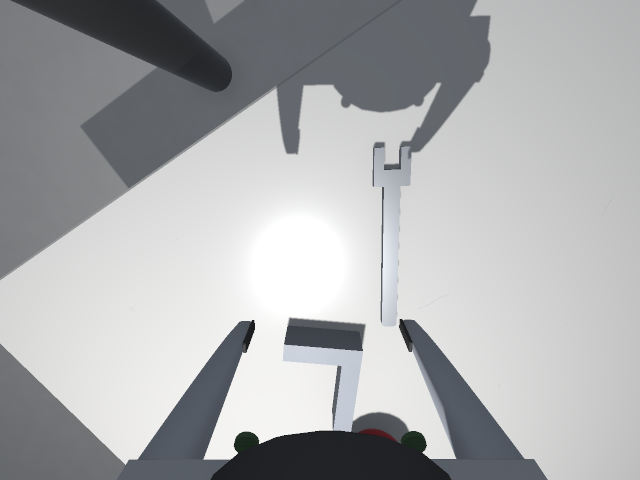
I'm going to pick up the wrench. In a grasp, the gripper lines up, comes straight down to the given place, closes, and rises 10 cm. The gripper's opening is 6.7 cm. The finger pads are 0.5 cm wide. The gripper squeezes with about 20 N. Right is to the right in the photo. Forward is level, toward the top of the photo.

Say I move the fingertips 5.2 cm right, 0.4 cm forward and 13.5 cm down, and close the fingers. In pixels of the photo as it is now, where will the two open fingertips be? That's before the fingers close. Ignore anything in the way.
(346, 236) and (424, 235)

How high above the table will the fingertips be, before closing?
0.2 cm

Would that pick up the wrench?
Yes
